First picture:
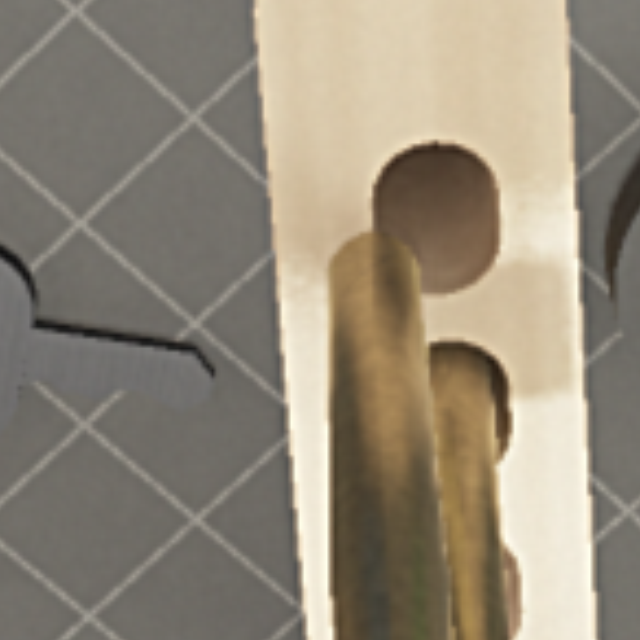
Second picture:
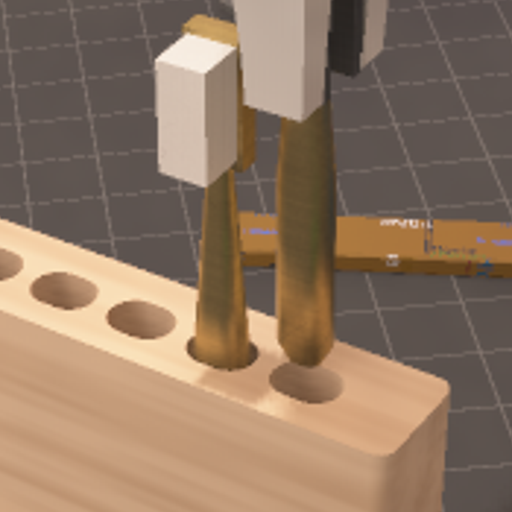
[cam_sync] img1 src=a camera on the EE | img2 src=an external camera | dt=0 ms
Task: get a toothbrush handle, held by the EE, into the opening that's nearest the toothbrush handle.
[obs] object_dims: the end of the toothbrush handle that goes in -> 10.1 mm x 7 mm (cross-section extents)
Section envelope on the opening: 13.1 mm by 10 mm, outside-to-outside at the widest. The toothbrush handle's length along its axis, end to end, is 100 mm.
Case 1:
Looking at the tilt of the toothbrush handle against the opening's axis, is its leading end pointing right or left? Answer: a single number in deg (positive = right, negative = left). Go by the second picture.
1
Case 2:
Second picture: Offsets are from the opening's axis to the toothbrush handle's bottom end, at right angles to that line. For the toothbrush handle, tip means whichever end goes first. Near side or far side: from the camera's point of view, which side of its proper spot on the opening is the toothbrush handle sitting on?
Far side
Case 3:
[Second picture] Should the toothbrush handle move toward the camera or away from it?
toward
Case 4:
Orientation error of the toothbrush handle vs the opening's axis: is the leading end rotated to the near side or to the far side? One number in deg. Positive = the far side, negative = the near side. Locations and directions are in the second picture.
0
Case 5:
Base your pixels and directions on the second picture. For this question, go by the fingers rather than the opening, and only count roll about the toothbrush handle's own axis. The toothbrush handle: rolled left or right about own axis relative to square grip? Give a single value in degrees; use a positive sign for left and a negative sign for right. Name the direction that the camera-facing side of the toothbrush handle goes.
0
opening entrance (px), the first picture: (436, 219)
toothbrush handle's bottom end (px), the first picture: (372, 266)
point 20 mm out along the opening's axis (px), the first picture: (455, 371)
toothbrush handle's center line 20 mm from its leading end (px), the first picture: (381, 428)
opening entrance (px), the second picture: (306, 382)
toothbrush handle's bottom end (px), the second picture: (305, 358)
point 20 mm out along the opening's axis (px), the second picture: (308, 287)
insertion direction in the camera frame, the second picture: [0.11, 0.77, 0.63]
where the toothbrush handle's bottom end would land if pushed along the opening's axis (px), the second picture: (305, 359)
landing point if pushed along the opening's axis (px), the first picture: (372, 264)
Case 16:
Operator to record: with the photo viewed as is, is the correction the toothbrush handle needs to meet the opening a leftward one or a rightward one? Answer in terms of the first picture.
Rightward
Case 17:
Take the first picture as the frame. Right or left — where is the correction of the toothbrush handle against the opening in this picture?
Right
